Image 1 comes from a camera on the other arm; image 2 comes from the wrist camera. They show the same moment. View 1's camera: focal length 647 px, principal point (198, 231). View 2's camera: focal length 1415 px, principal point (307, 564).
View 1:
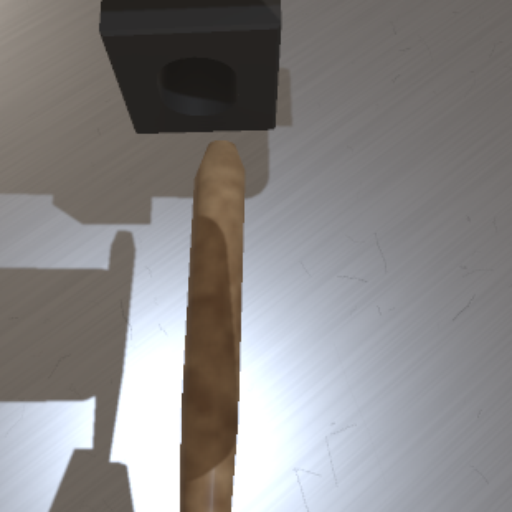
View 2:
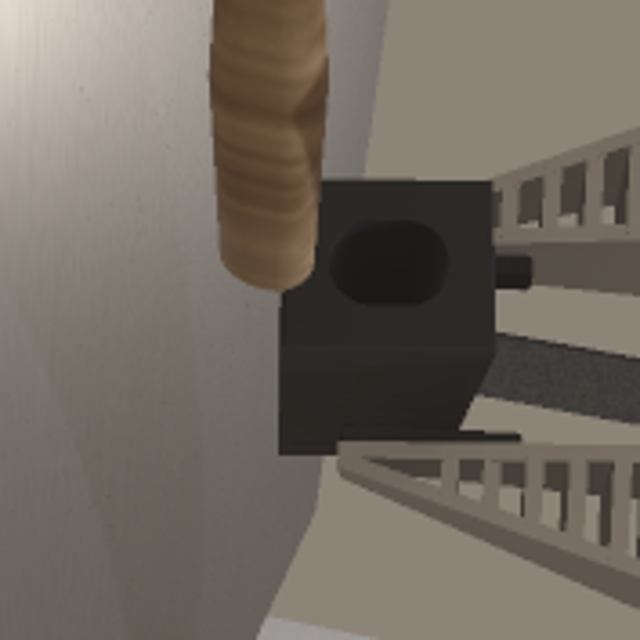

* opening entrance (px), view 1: (198, 88)
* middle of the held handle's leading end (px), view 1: (220, 149)
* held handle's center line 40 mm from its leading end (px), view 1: (207, 461)
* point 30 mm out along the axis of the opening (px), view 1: (194, 340)
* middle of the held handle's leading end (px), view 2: (266, 272)
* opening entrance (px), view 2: (389, 262)
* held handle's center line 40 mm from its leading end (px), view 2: (269, 44)
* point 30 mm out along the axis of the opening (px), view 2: (420, 119)
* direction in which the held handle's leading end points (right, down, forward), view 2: [-0.03, 0.22, 0.97]
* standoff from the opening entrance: 1.7 mm
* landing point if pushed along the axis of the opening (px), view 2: (266, 279)
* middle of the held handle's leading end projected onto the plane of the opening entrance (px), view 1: (220, 138)
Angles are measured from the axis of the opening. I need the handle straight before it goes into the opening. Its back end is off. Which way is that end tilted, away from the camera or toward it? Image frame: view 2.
Away from the camera.
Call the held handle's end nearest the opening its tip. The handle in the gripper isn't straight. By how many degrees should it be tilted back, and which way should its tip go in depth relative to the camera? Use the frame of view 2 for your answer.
2.2°, tip away from the camera
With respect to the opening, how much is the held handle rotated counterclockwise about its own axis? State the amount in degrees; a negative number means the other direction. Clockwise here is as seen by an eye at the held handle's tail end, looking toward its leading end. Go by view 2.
-14.6
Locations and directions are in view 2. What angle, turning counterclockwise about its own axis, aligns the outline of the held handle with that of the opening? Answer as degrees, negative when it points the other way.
14.6
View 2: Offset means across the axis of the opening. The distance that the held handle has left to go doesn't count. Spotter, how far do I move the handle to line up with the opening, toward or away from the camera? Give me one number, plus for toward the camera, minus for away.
-3.3 mm
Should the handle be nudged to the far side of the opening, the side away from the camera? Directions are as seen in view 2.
Yes
